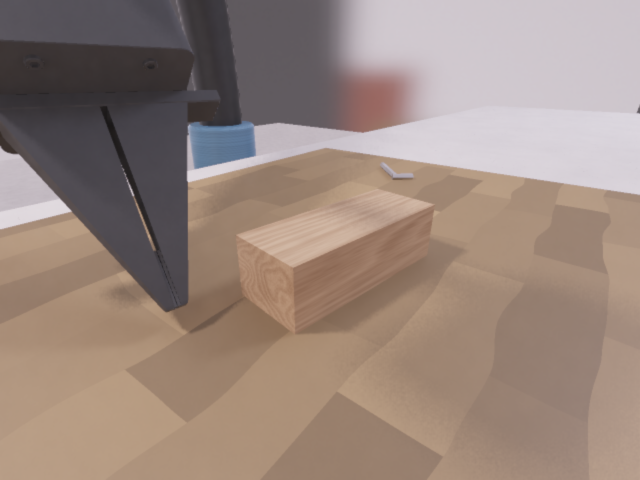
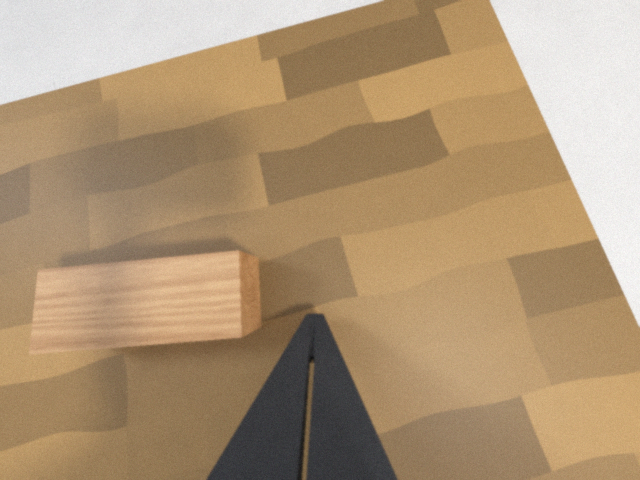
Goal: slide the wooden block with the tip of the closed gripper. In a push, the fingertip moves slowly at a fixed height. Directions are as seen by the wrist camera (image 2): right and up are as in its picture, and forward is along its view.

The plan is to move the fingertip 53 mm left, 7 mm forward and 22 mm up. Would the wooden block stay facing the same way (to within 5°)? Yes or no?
No

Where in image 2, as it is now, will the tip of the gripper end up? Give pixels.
[206, 267]

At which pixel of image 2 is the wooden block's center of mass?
[157, 300]

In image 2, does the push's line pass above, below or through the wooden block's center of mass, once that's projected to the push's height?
Above it
